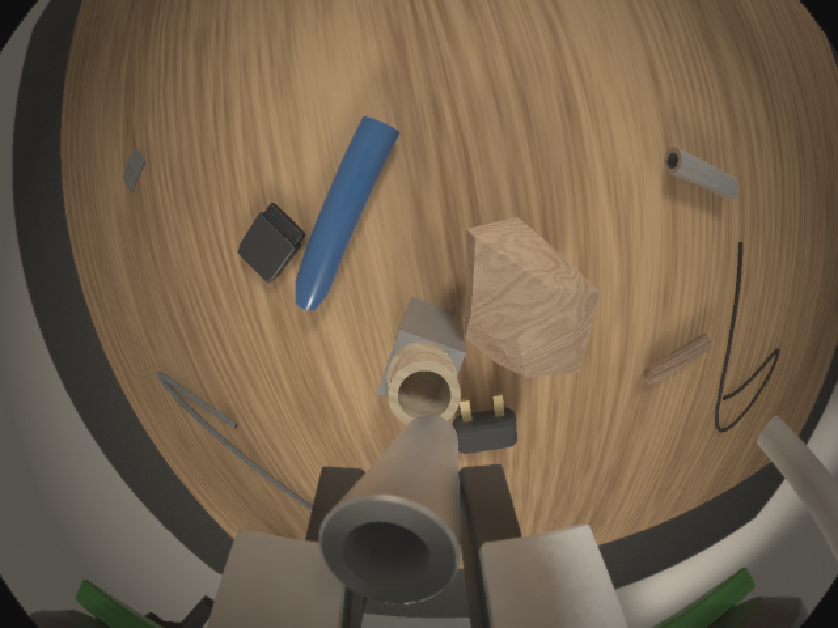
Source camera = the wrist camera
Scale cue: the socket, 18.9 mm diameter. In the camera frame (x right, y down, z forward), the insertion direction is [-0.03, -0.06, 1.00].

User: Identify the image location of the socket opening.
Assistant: x=424, y=396

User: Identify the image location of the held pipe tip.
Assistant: x=429, y=441

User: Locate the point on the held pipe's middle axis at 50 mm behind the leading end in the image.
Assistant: x=404, y=510

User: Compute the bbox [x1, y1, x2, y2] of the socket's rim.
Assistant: [397, 370, 451, 420]

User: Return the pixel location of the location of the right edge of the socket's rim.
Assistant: x=450, y=392

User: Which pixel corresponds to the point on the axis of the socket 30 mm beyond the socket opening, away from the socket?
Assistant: x=429, y=432

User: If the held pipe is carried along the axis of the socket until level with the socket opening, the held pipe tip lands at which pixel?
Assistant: x=427, y=423

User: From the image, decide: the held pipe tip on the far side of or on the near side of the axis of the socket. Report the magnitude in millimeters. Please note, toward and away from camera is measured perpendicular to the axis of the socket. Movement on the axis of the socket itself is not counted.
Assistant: far side, 11 mm

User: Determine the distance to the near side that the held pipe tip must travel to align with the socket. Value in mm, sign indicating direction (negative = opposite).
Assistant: 11

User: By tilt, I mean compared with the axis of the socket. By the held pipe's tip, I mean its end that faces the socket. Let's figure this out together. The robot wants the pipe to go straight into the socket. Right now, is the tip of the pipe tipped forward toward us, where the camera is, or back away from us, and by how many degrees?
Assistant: Back away from us, 14 degrees.

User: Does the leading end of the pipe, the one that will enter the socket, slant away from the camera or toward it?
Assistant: away

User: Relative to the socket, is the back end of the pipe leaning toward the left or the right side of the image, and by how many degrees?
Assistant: Toward the left side, 6 degrees
